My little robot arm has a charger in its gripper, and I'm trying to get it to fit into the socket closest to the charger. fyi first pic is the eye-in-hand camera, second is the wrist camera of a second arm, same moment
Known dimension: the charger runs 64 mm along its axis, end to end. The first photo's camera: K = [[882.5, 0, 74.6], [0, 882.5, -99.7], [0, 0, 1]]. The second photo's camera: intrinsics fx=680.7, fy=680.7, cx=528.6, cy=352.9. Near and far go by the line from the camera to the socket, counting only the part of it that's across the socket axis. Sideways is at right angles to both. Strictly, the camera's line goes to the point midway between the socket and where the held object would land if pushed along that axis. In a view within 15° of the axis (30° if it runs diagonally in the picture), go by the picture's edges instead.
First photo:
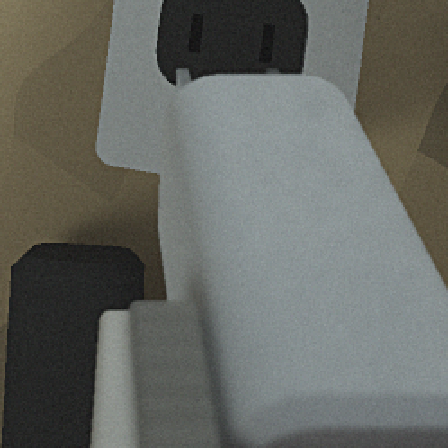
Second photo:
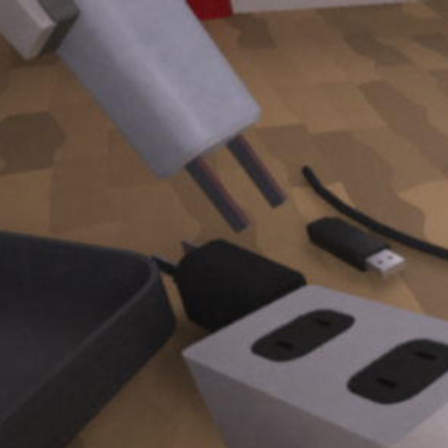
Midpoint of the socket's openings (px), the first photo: x=231, y=38
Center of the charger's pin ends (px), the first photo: x=226, y=86
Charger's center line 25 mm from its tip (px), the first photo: x=260, y=202
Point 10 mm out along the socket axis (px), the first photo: x=234, y=46
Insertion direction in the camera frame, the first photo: [0.13, 0.02, 0.99]
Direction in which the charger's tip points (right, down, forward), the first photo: [0.00, -0.34, 0.94]
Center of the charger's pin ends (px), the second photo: x=263, y=216
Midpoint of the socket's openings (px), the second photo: x=303, y=333
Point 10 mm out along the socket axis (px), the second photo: x=291, y=300
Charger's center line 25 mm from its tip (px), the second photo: x=194, y=125
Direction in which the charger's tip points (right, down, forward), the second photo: [0.49, 0.78, 0.40]
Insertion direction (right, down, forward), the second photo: [0.13, 0.84, 0.52]
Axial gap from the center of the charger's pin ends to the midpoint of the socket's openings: 32.1 mm
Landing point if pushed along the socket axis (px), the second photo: x=302, y=328
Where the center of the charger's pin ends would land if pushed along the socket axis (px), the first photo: x=219, y=52
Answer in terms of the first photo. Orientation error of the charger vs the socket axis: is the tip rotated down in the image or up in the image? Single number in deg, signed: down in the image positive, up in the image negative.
-21
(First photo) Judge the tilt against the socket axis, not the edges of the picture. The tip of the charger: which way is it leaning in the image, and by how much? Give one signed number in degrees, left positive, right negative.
7°
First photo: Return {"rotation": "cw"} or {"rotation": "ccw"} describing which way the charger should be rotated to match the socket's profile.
{"rotation": "cw"}
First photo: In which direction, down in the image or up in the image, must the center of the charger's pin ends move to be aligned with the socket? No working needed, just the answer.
Up
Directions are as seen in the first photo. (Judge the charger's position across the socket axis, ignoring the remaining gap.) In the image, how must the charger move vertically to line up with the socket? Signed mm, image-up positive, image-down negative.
+2.5 mm
